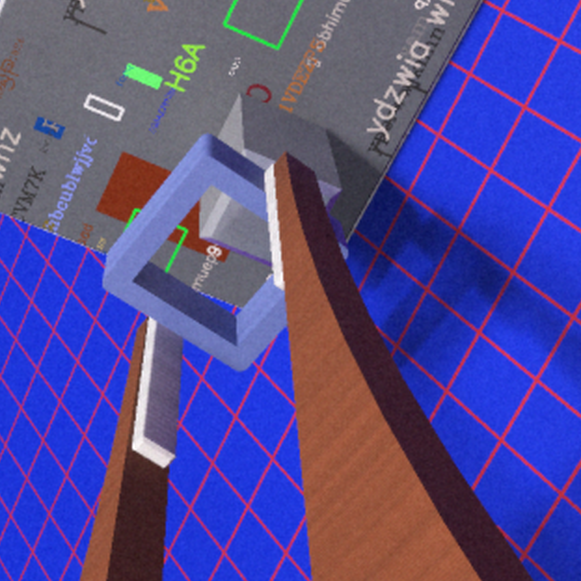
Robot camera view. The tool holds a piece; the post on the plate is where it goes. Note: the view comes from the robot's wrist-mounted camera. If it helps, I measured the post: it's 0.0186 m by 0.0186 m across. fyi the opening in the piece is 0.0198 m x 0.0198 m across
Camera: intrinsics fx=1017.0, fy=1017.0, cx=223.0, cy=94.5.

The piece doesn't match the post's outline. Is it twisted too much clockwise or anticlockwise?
clockwise

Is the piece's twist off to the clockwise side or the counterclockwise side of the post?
clockwise

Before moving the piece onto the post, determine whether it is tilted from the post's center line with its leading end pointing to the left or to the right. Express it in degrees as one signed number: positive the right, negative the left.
-1

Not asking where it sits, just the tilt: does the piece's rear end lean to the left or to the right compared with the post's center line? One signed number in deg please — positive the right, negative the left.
1

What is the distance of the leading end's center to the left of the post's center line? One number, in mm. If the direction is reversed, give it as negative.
7.8

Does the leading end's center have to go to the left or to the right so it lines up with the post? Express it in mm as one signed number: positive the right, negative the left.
7.8

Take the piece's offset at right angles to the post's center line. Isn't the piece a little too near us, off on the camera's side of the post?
Yes
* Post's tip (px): [270, 217]
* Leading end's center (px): [223, 240]
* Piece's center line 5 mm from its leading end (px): [224, 256]
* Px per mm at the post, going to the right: 5.8
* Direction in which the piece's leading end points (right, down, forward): [-0.02, -0.36, 0.93]
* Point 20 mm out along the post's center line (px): [276, 276]
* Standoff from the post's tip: 15.4 mm
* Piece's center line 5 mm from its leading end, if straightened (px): [223, 255]
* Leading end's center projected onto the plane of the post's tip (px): [223, 197]
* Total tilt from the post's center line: 2 deg
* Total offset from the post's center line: 9.0 mm
